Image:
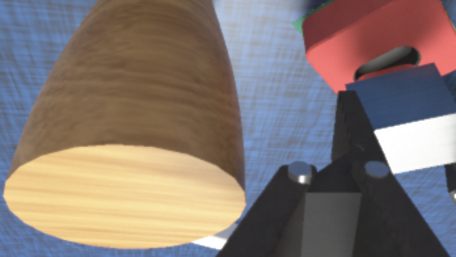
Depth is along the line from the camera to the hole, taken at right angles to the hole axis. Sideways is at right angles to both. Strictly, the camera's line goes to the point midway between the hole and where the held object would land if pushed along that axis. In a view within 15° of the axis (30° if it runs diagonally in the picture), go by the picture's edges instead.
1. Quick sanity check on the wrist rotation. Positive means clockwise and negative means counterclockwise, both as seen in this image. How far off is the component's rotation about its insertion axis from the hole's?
16.7°
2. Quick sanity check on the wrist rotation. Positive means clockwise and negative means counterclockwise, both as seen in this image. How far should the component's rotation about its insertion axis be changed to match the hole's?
-16.7°
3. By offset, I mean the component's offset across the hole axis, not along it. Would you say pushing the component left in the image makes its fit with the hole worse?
Yes
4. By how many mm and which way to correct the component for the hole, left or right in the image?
1.2 mm right
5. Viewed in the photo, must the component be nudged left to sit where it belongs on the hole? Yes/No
No
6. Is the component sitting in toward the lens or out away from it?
in
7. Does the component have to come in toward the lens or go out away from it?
out
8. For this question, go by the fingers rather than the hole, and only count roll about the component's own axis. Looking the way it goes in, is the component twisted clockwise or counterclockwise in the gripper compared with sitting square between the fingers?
It's twisted counterclockwise in the gripper.
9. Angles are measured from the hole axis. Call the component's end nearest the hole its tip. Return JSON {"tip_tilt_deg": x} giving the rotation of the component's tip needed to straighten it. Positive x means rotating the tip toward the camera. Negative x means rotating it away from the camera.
{"tip_tilt_deg": 2.6}
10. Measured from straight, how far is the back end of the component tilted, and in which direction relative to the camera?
2.6°, toward the camera
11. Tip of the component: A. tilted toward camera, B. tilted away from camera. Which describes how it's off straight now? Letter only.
B
